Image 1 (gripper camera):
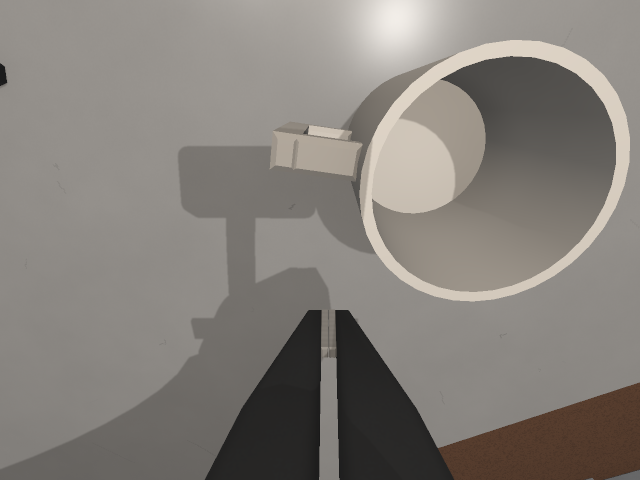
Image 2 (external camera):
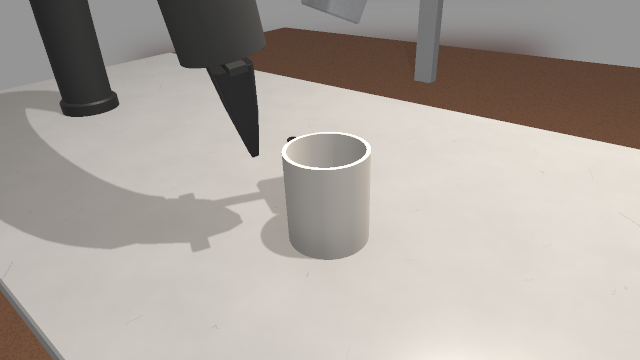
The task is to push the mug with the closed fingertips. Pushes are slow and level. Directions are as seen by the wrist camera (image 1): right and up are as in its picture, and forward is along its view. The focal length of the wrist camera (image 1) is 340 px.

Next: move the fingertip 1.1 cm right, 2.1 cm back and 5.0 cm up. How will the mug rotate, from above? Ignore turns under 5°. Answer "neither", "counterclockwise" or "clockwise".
clockwise

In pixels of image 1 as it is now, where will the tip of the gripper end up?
(366, 169)

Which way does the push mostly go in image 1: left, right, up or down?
up

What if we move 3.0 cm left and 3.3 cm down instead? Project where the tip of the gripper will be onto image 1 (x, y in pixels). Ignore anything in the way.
(248, 401)

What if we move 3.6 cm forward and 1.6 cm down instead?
(326, 330)

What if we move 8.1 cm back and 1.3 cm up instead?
(342, 349)

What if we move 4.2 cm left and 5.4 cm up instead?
(217, 172)
